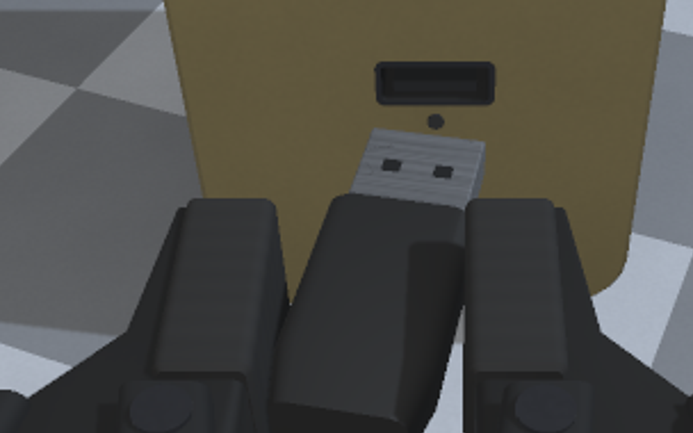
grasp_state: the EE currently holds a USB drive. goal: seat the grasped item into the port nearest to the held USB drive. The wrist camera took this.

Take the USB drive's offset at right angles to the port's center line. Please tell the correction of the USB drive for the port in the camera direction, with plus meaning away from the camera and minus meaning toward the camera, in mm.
+2 mm
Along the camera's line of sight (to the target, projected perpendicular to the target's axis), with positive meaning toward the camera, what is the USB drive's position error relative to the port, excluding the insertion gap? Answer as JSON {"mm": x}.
{"mm": 2}
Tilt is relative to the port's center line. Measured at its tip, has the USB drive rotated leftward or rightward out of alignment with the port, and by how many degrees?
Rightward, 11°
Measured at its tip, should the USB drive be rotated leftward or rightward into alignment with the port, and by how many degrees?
Leftward, 11°
